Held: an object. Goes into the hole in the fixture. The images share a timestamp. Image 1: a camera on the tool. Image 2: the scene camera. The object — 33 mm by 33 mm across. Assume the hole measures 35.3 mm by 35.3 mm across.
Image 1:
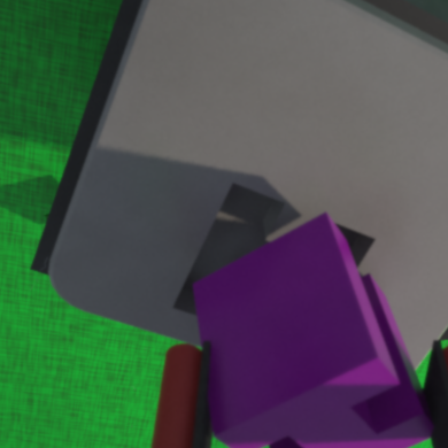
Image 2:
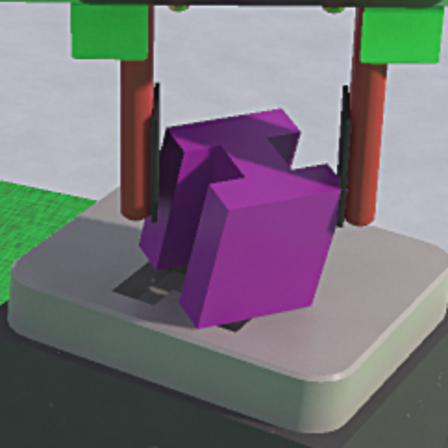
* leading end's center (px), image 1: (293, 290)
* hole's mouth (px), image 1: (272, 273)
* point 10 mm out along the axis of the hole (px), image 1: (275, 299)
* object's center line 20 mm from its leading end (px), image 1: (312, 359)
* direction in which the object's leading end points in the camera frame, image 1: [-0.19, -0.70, 0.69]
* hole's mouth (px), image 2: (204, 284)
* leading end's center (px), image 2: (224, 275)
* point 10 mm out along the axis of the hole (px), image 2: (208, 250)
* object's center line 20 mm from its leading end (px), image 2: (240, 215)
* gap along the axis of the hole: 4.2 mm
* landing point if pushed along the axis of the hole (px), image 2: (222, 289)
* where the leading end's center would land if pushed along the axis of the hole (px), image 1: (292, 279)
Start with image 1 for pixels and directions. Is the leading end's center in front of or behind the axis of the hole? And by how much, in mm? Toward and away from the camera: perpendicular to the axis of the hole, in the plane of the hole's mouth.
behind, 2.5 mm
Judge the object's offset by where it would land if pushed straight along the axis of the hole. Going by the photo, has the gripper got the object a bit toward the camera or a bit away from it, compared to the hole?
A bit away from the camera, 2.5 mm.
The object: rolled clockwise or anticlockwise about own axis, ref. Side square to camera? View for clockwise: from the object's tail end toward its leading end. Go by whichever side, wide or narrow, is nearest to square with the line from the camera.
anticlockwise
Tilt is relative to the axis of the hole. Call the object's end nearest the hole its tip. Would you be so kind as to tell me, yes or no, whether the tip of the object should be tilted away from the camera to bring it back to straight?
Yes
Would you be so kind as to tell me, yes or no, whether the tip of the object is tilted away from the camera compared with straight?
No
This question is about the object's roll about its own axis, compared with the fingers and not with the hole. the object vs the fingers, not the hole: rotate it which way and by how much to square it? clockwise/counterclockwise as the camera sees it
clockwise, 29°
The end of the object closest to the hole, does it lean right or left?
It leans left.
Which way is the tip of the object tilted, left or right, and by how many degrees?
Left, 4 degrees
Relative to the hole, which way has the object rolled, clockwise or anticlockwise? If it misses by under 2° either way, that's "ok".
clockwise
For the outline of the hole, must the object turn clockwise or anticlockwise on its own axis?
anticlockwise
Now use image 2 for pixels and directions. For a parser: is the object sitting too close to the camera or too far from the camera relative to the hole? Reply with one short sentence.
It is too close to the camera.
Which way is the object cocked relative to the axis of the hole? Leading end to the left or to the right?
left
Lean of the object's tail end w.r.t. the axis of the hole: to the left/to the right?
right
